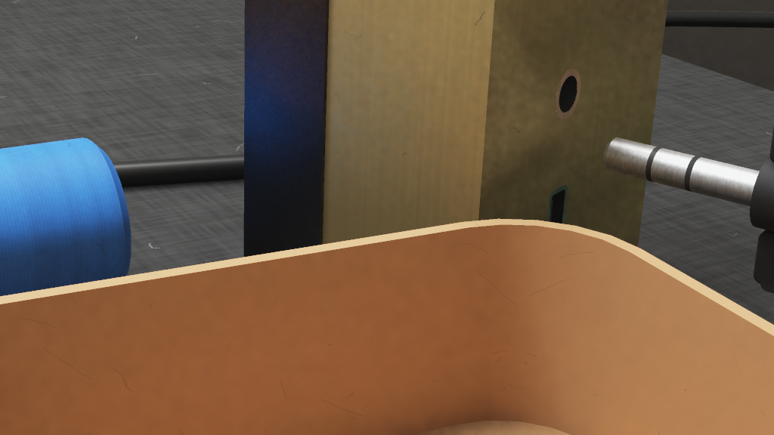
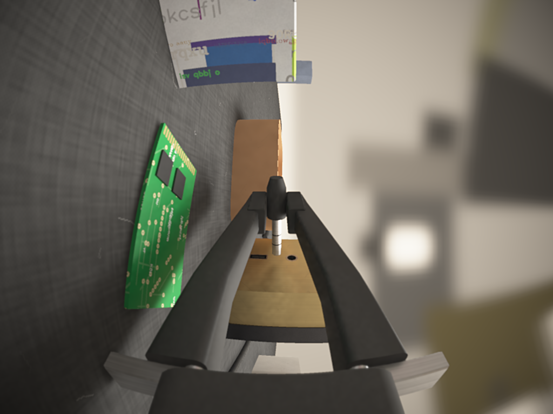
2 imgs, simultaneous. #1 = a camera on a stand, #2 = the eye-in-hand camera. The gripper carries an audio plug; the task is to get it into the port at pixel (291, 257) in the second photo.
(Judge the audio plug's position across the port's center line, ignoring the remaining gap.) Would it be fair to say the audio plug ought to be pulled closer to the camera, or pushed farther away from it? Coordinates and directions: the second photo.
pushed
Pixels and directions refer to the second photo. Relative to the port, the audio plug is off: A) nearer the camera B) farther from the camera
A
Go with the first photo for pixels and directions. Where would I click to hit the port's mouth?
[568, 94]
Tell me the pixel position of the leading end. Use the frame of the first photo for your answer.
[608, 153]
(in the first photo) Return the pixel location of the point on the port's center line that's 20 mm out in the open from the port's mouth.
[669, 116]
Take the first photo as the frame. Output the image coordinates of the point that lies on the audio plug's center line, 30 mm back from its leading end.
[764, 191]
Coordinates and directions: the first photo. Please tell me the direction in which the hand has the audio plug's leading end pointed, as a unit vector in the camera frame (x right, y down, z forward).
[-0.81, -0.25, 0.53]
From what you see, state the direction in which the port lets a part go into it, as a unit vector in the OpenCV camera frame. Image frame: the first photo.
[-0.81, -0.25, 0.53]
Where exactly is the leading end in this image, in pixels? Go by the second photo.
[276, 254]
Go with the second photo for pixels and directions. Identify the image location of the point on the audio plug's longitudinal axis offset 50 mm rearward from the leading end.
[276, 188]
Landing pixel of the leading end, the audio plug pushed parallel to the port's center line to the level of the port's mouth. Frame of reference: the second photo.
[276, 261]
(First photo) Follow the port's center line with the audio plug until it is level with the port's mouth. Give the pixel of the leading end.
[577, 145]
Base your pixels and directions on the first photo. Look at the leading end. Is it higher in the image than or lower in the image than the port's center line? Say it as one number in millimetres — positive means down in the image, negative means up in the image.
+8.8
